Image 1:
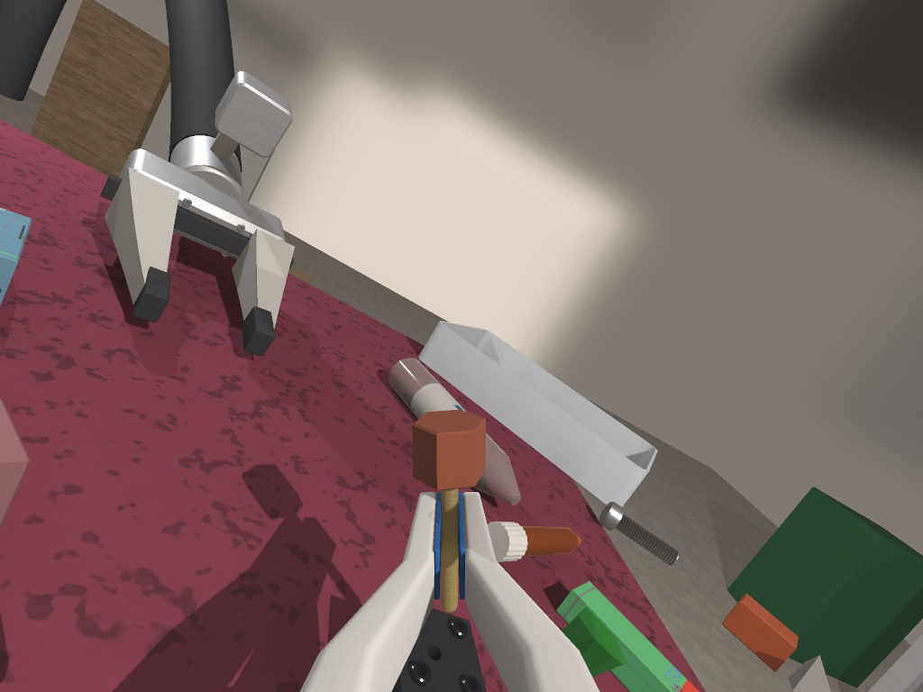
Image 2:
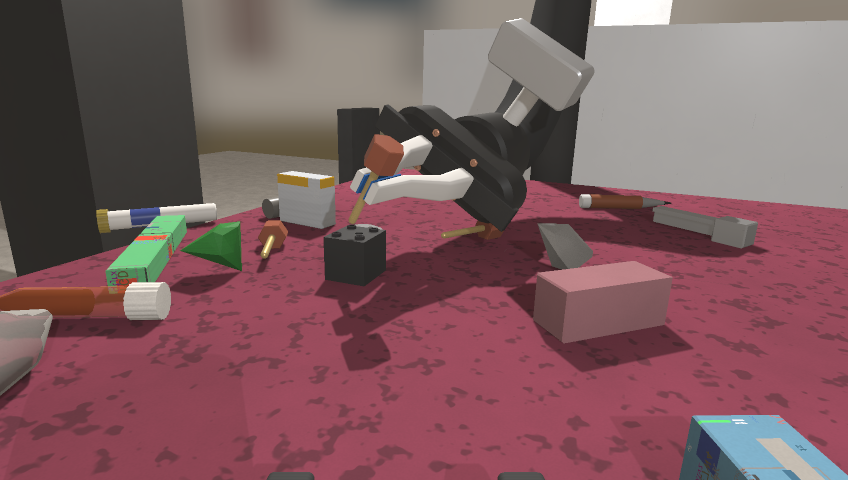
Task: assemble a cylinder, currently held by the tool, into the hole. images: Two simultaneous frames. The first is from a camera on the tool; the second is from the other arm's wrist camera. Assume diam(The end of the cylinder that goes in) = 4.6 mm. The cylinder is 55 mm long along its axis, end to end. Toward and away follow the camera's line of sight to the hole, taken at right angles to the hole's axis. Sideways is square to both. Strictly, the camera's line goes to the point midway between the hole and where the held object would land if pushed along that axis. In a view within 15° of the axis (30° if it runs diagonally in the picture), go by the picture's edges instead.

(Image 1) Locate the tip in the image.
x=449, y=610

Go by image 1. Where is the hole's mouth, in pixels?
x=434, y=652

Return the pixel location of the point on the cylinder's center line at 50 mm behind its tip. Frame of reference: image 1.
x=449, y=440

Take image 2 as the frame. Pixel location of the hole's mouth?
x=359, y=233

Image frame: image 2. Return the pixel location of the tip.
x=351, y=222

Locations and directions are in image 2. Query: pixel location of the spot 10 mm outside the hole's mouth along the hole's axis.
x=358, y=217

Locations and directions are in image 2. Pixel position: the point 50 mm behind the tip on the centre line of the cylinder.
x=385, y=152

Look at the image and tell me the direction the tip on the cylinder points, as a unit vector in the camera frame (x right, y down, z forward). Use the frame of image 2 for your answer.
[-0.44, 0.72, 0.53]

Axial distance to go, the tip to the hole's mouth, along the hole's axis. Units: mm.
8.0 mm

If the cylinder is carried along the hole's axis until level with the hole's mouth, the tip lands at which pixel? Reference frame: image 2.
x=351, y=236

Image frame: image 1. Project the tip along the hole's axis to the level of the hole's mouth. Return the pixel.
x=434, y=631

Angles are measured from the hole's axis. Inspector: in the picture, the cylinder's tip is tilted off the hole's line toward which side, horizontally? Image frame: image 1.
Right

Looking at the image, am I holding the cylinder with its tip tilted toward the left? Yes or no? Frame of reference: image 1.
No

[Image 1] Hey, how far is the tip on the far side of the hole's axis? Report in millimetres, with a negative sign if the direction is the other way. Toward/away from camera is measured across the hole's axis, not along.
6.5

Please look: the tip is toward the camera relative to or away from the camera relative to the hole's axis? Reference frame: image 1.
Away
